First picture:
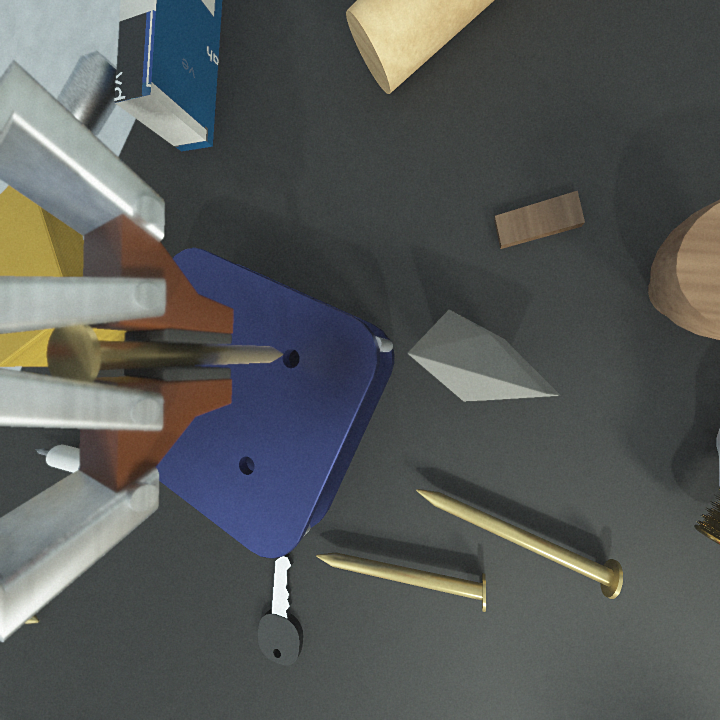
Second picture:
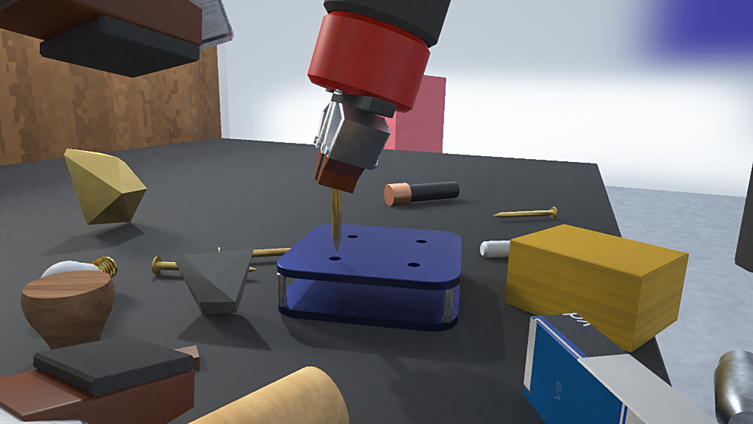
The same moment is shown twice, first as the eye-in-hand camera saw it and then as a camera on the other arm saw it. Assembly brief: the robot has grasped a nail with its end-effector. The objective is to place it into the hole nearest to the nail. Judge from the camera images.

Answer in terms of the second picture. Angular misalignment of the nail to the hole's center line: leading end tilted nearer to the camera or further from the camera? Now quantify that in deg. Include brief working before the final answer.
If it were straight, the nail would be seen about 72° from end-on
It's seen about 73° from end-on
Its rear end leans 73 - 72 = 1° further from the camera, so its leading end points nearer to the camera
So: Nearer, 1°
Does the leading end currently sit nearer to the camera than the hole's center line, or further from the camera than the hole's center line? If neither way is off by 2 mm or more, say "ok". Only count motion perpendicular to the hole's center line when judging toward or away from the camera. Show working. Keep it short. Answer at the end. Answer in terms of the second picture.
The second picture: leading end at [336, 251], hole at [334, 258]
The first picture: leading end at [282, 354], hole at [291, 358]
Let g be the gap along the axis, d the offset away from the second picture's camera, and s the offset to the right in the second picture
s ≈ 1.0 mm
In the second picture it looks 4.0 mm out along the axis: 0.95 g + 0.33 d = 4.0
In the first picture it looks -1.5 mm across the axis (down is positive): 0.99 d - 0.16 s = -1.5
Solving: g = 4.7 mm, d = -1.4 mm
So: ok
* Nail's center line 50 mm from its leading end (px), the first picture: [156, 354]
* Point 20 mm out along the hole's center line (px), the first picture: [257, 358]
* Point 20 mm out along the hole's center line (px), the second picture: [334, 224]
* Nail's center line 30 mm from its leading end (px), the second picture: [336, 198]
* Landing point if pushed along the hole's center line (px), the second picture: [336, 259]
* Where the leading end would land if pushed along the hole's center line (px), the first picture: [289, 354]
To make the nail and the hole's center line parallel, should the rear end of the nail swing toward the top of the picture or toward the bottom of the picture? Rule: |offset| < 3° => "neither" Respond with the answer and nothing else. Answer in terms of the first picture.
neither
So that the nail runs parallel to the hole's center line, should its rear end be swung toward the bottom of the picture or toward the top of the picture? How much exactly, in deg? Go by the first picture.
Up, 1°
